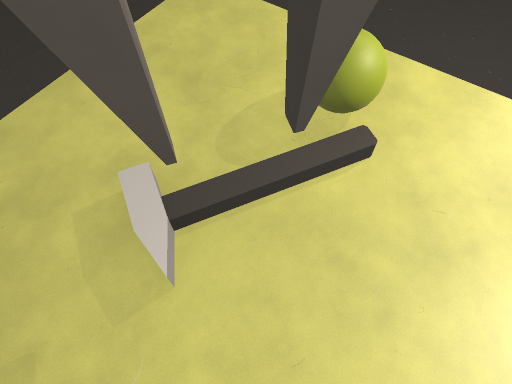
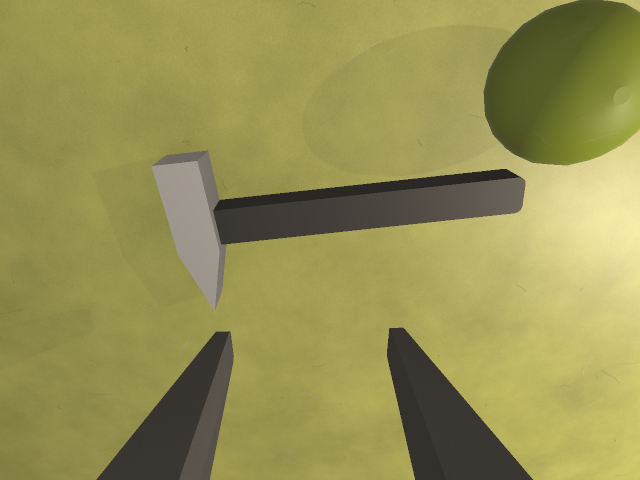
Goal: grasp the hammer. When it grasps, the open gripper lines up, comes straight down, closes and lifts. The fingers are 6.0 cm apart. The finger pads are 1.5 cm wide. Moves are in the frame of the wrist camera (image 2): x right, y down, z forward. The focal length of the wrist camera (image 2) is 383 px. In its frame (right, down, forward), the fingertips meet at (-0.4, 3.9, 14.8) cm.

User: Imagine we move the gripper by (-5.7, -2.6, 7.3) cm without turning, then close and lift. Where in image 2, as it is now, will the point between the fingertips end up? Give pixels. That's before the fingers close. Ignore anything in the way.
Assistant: (215, 263)

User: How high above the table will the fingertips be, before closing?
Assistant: 1.3 cm

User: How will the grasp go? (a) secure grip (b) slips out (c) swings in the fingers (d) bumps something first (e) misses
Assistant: a

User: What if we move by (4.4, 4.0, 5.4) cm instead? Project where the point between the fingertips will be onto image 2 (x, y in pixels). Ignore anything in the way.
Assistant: (397, 392)

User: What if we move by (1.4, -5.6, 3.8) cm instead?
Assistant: (340, 206)

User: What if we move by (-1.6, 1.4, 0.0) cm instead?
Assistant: (267, 378)

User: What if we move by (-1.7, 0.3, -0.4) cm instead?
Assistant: (265, 352)
